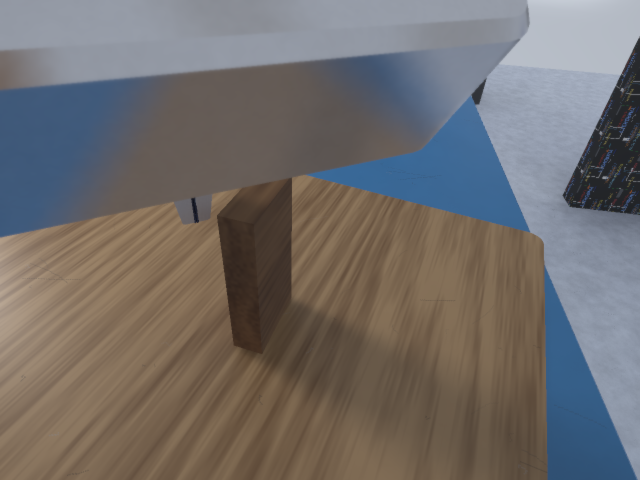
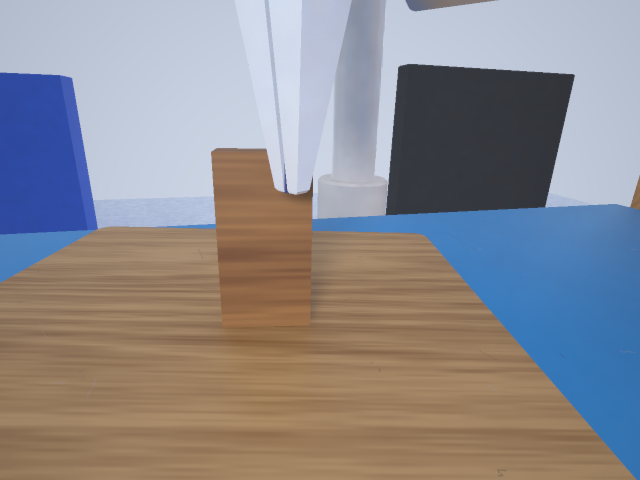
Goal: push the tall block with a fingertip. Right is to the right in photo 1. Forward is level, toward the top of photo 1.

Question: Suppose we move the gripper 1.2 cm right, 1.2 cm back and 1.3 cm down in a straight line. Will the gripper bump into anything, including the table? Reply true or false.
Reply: true
